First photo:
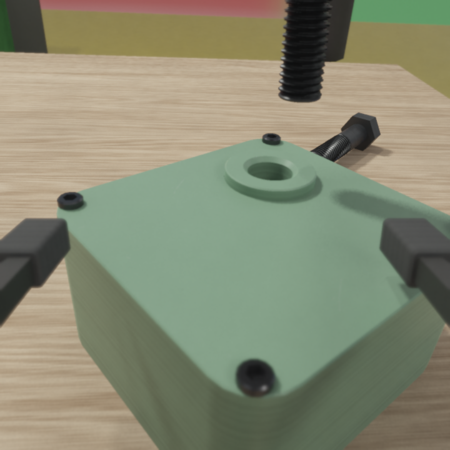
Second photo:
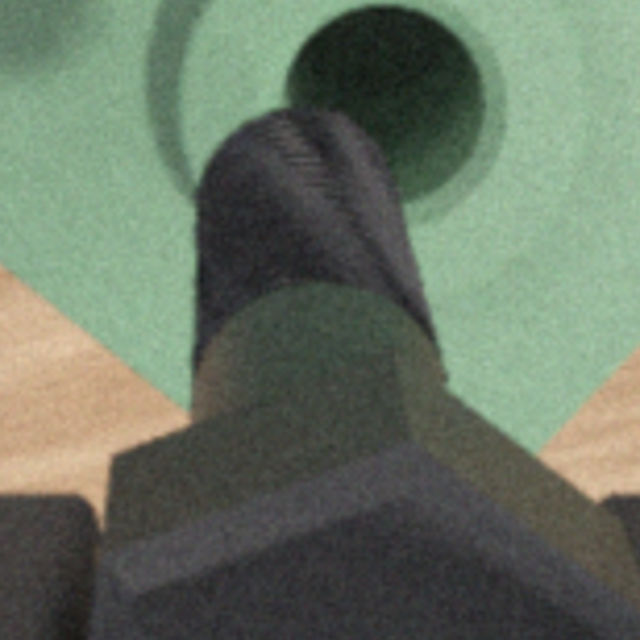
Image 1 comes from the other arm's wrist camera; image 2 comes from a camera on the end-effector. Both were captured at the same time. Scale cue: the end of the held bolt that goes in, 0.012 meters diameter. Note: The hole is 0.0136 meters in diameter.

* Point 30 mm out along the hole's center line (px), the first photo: [282, 63]
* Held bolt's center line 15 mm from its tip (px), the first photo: [305, 38]
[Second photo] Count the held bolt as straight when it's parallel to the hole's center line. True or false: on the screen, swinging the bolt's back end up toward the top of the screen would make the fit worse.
False
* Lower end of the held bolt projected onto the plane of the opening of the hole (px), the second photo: [299, 123]
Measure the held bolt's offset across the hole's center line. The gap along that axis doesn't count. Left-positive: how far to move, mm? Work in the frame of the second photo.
-6 mm
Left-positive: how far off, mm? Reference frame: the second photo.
6 mm
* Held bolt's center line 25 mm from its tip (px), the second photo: [313, 351]
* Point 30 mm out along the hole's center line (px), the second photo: [397, 229]
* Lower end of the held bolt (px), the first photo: [299, 97]
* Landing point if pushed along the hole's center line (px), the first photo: [289, 168]
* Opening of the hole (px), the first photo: [270, 167]
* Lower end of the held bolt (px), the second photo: [297, 204]
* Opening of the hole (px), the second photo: [383, 111]
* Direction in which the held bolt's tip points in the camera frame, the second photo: [-0.05, -0.41, 0.91]
